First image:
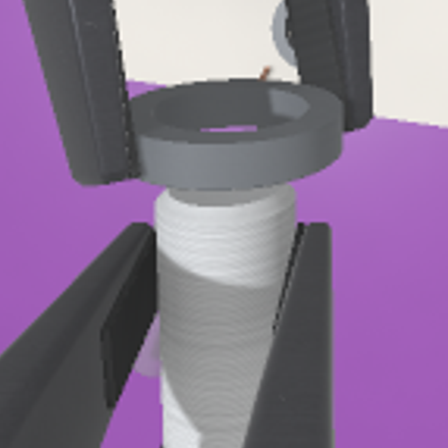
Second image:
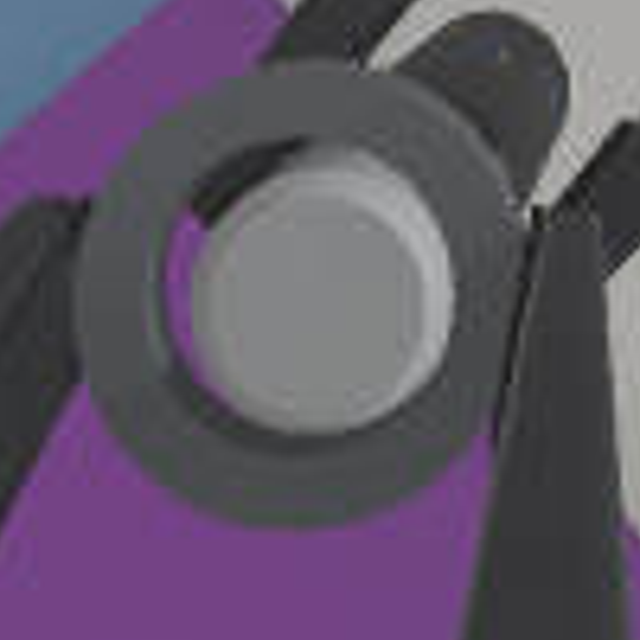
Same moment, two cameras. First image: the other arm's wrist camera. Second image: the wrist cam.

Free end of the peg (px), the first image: (225, 185)
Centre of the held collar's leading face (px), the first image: (231, 150)
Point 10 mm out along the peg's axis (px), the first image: (224, 123)
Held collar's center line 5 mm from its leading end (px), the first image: (230, 118)
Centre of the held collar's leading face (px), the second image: (314, 278)
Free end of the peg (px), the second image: (317, 307)
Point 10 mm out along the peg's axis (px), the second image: (294, 336)
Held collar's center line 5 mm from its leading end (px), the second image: (301, 291)
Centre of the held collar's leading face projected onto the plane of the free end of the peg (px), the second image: (329, 261)
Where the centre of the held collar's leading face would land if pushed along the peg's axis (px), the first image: (232, 193)

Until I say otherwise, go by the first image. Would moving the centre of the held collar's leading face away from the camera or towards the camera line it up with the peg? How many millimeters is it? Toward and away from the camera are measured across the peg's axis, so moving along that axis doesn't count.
Away, 3.7 mm

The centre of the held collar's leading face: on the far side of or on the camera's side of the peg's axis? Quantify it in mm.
Camera's side, 3.7 mm

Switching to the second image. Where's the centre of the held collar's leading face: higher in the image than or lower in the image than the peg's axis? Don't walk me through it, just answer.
Higher

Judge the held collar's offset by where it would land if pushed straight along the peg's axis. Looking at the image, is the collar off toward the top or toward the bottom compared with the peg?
It's off toward the top of the image.

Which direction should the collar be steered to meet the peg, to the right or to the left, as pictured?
It should be steered to the left.

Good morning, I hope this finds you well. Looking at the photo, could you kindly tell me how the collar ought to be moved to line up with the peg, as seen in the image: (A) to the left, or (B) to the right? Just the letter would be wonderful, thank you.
A
